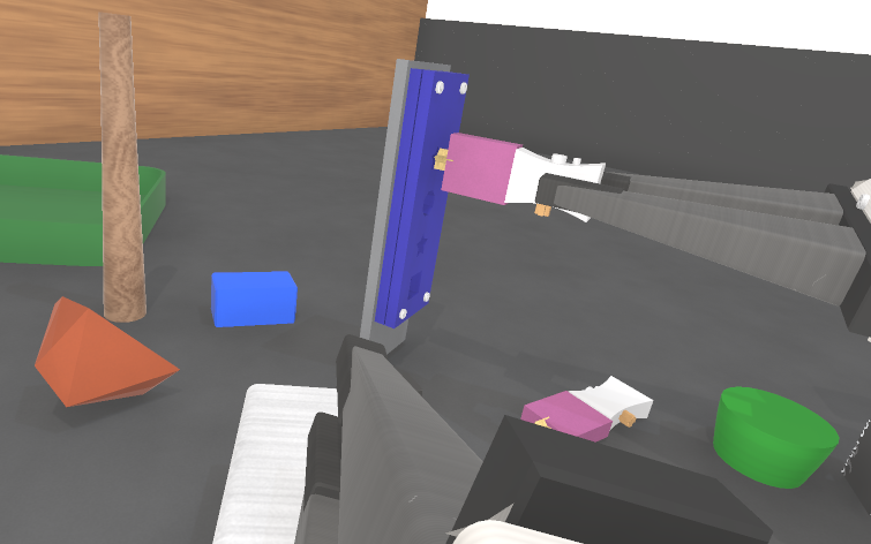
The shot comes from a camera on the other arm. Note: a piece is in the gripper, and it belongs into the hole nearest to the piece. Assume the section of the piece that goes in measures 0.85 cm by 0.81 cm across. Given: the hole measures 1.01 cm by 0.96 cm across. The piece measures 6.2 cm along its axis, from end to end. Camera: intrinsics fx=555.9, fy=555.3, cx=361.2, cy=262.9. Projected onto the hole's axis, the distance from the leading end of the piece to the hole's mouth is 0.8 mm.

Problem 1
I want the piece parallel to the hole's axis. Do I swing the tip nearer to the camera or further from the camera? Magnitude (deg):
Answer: 0°
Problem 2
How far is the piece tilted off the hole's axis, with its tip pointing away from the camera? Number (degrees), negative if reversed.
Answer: 0
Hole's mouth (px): [436, 158]
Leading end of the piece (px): [437, 159]
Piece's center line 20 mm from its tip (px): [484, 168]
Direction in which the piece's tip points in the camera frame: [-0.85, -0.28, 0.44]
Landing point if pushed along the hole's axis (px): [436, 158]
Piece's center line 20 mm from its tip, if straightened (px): [484, 168]
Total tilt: 0°
